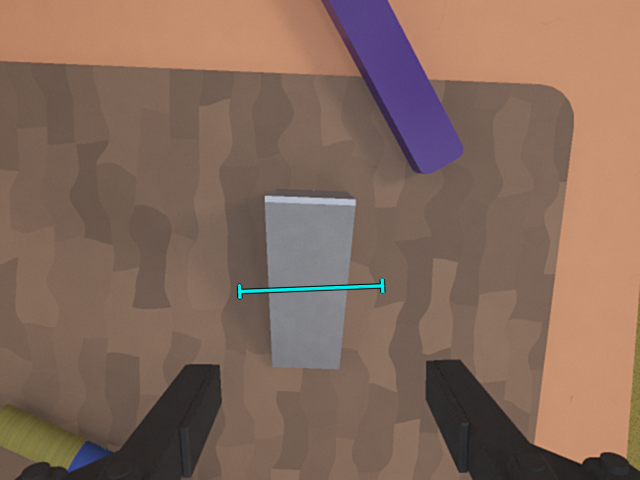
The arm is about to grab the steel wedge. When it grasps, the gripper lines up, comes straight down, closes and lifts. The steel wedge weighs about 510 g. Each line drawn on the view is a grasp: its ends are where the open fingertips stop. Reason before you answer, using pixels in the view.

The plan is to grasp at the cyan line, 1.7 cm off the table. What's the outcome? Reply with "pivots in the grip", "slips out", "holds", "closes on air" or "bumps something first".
Open fingertips: [239, 291] and [382, 285]
Way in: clear.
The fingers overlap it by 1.4 cm from their tips.
Width at the pads: 3.1 cm
Once gripped, the pads press on it head-on.
Weight: about 510 g
Center of mass: [309, 261], 1.1 cm horizontally from the middle of where it's gripped
The pads can hold that.
Answer: holds
